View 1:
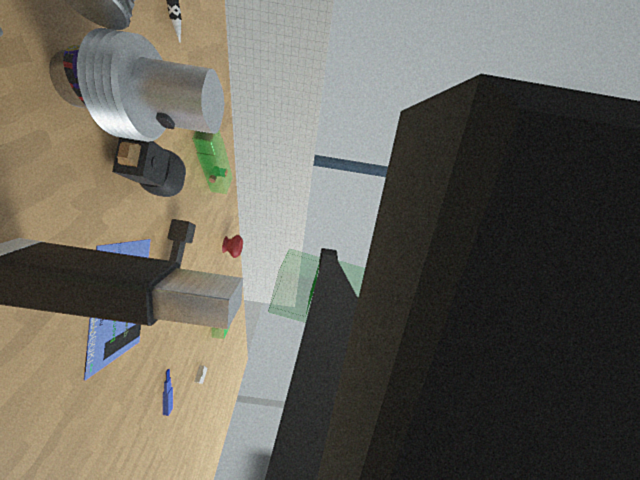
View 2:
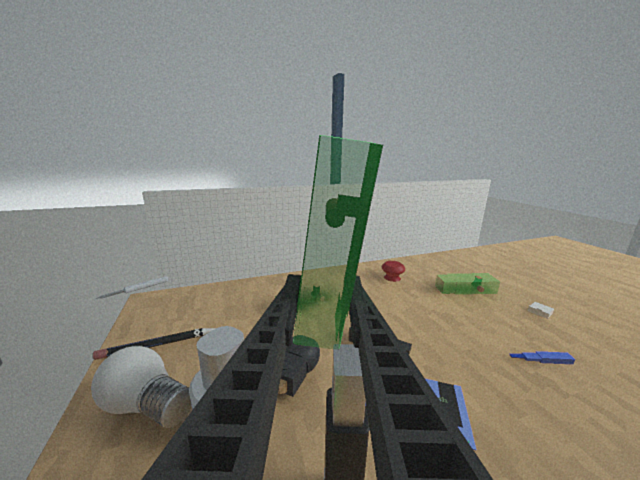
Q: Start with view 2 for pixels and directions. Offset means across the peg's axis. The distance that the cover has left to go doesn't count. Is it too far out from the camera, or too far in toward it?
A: Too far in toward the camera, 2 mm.
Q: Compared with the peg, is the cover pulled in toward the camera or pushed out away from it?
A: Pulled in
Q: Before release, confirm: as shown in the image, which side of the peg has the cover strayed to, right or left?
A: Left
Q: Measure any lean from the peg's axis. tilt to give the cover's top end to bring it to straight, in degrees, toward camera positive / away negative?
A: -2°
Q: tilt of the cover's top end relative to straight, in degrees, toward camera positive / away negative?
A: +2°
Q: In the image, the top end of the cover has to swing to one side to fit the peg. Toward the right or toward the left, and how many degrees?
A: Toward the left, 7°
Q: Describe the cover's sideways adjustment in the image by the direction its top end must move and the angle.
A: Left, 7°
